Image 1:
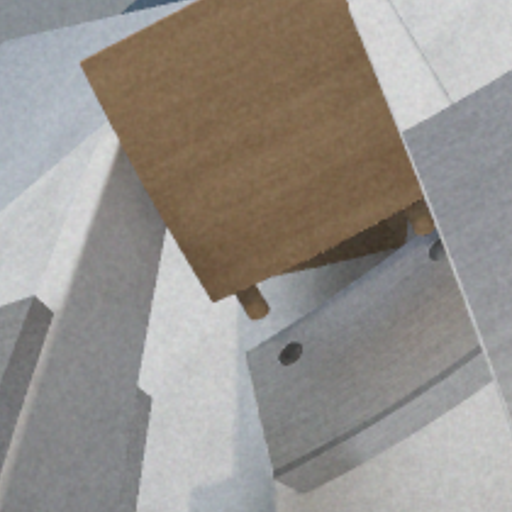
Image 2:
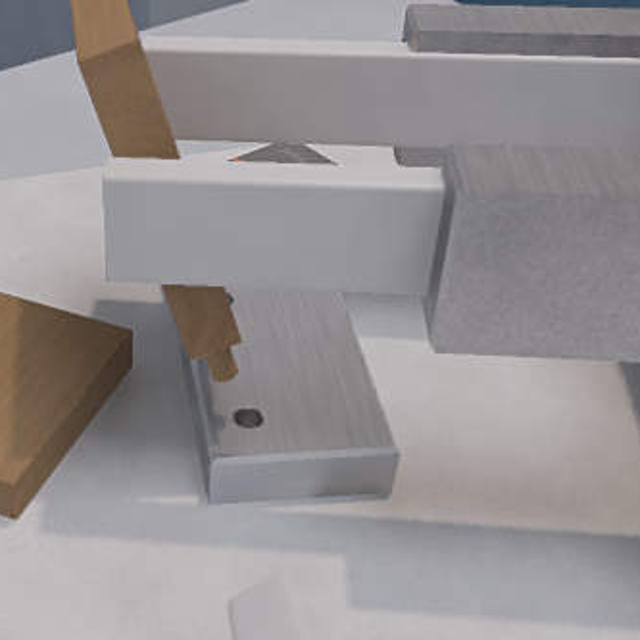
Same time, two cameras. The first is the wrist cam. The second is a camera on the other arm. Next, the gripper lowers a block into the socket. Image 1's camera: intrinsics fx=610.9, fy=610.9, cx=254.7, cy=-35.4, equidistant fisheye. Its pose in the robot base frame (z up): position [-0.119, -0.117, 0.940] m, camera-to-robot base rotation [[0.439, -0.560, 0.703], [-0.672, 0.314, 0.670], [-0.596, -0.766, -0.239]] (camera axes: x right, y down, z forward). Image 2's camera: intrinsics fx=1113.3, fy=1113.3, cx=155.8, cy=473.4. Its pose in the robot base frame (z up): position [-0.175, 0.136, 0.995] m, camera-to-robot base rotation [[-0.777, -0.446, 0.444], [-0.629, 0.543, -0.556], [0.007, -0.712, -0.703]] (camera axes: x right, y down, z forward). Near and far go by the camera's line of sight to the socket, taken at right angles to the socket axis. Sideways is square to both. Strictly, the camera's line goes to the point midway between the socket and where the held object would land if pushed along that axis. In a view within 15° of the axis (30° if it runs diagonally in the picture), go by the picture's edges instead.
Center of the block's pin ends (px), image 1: (344, 275)
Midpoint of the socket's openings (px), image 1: (365, 304)
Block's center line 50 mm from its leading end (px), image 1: (240, 86)
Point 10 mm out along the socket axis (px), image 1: (342, 282)
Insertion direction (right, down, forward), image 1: [0.60, 0.77, 0.24]
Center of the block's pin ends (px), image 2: (213, 329)
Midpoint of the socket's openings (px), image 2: (233, 354)
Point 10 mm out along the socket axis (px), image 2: (235, 318)
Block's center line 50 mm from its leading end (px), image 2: (136, 115)
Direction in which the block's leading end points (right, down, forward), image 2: [0.33, 0.77, 0.55]
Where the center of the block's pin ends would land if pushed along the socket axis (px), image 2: (211, 354)
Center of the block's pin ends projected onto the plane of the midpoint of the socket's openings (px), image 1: (360, 290)

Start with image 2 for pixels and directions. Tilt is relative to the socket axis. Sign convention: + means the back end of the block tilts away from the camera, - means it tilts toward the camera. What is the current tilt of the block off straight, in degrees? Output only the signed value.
+7

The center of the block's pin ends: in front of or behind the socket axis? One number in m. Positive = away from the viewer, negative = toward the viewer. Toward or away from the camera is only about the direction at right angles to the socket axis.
-0.0005

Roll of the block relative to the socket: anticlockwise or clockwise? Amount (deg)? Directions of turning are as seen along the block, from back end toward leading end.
Anticlockwise, 1 degree

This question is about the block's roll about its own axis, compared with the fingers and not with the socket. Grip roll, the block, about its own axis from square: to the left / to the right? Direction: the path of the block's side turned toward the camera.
Right

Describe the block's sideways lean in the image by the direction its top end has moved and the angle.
Left, 20°

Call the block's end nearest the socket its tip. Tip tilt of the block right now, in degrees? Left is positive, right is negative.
-20°

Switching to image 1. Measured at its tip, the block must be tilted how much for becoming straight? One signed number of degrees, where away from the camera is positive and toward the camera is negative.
+16°

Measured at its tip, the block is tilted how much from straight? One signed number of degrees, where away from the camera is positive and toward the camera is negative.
-16°
